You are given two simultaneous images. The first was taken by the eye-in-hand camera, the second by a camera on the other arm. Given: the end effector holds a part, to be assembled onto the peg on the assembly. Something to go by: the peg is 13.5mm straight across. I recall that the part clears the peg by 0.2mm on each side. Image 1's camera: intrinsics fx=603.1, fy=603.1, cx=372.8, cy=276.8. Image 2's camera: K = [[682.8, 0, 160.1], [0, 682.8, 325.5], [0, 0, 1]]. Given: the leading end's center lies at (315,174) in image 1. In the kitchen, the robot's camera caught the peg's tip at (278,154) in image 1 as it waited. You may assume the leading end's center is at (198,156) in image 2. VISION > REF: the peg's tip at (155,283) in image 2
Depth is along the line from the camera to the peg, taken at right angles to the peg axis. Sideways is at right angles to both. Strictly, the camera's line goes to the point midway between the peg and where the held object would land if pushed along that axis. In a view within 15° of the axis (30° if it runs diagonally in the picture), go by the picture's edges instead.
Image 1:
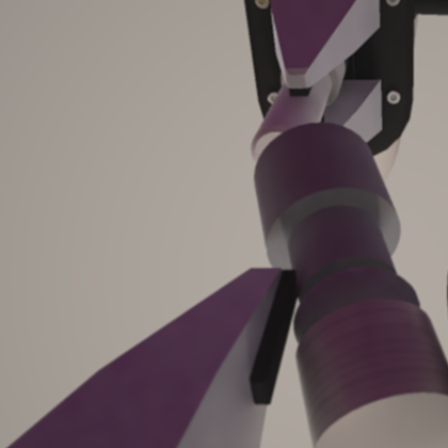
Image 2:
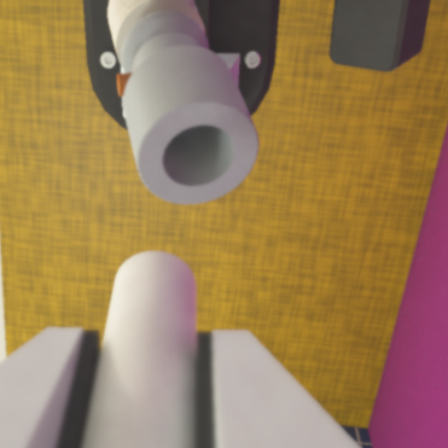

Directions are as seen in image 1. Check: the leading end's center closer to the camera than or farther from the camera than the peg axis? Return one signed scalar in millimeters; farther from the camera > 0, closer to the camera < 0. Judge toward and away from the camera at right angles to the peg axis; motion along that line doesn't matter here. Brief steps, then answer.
Image 1: leading end at (315,174), peg at (278,154)
Image 2: leading end at (198,156), peg at (155,283)
Let g be the gap along the axis, d the offset away from image 1's camera, and s the offset to the right in image 1
s ≈ 8.6 mm
In image 1 it looks 0.5 mm out along the axis: 0.44 g + 0.89 d - 0.06 s = 0.5
In image 2 it looks 24.4 mm out along the axis: 0.51 g - 0.43 d + 0.75 s = 24.4
Solving: g = 25.5 mm, d = -11.5 mm
So: -11.5

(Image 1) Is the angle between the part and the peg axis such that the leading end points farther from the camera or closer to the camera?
Closer

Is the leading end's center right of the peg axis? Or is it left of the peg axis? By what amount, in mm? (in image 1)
8.6 mm right

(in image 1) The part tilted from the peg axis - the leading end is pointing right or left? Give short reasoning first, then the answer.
Leading end at (315,174)
50 mm back along its center line: (378,390)
If it were straight, that would be at (263,349)
The difference has a component of 128.2 px right
At about 7.51 px/mm, that's 128.2 / 7.51 = 17.1 mm
Its rear end leans asin(17.1 / 50) = 20° that way, so its leading end points left
So: Left
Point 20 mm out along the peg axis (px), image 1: (261,194)
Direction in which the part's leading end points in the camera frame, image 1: [-0.24, -0.71, 0.66]
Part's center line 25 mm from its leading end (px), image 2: (174,85)
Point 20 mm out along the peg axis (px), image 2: (161,230)
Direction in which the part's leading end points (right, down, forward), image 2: [0.17, 0.76, -0.63]
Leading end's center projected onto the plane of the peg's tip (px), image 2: (198,214)
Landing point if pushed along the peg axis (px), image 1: (329,125)

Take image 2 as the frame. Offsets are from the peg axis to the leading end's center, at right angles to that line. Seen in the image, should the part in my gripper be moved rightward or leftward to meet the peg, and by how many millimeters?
Leftward, 6.4 mm

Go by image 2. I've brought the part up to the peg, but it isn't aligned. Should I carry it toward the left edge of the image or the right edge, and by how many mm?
The left edge, 6.4 mm

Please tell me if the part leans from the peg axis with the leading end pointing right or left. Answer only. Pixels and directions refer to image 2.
Right

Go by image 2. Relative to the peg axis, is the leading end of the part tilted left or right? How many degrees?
12° right
